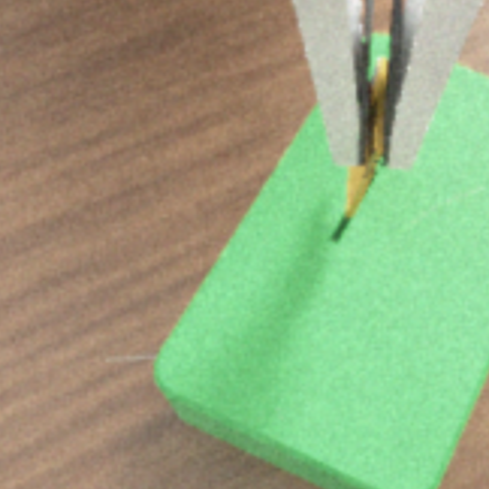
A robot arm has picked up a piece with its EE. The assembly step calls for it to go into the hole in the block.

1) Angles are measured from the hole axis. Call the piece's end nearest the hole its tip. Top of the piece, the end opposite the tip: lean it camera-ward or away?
Away
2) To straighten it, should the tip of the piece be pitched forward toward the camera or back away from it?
The tip should be pitched forward toward the camera.
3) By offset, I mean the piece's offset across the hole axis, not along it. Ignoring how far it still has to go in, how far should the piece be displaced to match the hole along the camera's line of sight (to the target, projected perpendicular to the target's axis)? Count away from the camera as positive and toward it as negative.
-5 mm
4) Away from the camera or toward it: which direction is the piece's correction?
Toward the camera.
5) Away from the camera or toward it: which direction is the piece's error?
Away from the camera.
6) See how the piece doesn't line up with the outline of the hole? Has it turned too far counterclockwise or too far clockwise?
counterclockwise
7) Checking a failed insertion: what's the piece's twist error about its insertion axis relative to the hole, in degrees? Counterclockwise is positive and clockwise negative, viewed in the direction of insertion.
23°
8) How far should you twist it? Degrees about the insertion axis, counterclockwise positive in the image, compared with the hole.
-23
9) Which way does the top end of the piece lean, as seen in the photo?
Right
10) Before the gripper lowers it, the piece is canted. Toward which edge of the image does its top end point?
Right
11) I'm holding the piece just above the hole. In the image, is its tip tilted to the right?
No
